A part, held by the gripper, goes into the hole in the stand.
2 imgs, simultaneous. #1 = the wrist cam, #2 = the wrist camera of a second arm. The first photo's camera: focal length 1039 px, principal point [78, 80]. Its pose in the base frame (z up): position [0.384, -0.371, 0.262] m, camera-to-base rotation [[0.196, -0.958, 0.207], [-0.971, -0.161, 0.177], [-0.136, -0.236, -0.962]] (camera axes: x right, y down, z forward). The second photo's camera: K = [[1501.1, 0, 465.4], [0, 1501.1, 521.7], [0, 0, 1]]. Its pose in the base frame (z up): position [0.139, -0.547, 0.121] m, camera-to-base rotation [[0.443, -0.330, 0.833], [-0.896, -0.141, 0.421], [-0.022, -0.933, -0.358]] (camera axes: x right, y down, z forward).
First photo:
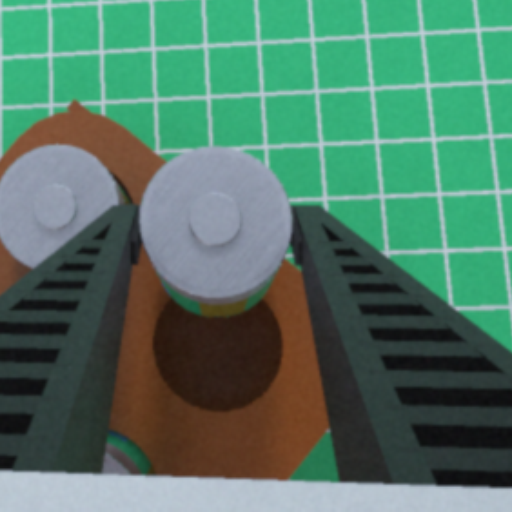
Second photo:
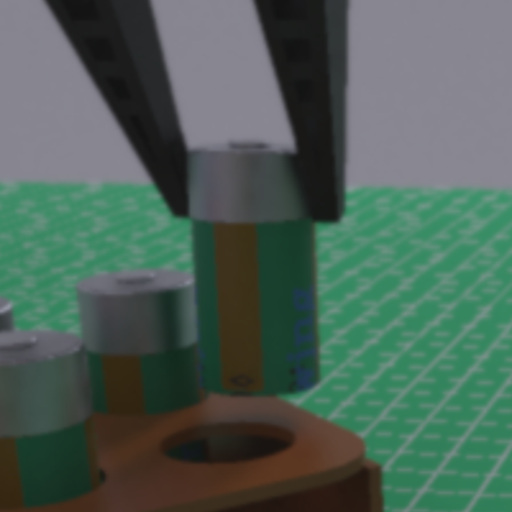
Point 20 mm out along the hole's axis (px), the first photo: [216, 345]
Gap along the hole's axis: 7.2 mm
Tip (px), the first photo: [215, 256]
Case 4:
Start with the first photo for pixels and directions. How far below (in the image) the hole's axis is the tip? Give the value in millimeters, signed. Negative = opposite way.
-18.6
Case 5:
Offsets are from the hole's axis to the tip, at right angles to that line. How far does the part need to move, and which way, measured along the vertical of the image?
18.6 mm toward the bottom
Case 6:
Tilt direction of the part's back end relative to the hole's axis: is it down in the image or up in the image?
Up
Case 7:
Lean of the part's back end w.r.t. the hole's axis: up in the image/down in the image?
Up
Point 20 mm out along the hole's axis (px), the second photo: [219, 347]
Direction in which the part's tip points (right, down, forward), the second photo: [0.00, 0.95, 0.32]
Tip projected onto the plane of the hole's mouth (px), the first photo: [215, 258]
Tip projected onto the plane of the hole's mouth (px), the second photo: [262, 416]
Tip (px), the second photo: [260, 384]
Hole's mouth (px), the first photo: [217, 344]
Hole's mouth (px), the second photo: [227, 441]
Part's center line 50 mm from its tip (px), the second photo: [249, 146]
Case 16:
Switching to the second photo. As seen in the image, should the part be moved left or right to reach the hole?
Left
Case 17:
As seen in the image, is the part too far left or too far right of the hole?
Too far right
